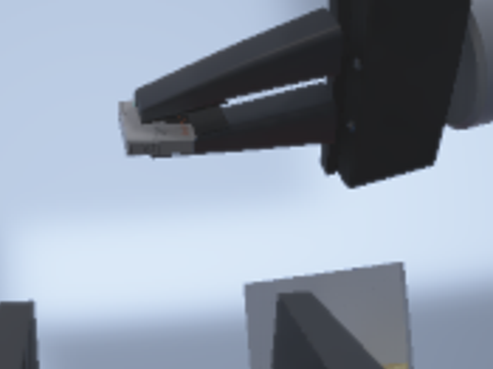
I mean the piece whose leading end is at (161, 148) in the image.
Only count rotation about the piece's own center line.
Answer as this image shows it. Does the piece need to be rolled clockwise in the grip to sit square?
no

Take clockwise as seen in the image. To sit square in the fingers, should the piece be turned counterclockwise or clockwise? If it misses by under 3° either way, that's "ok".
counterclockwise

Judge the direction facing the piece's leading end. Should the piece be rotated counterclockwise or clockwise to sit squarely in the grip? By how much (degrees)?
counterclockwise, 13.9°
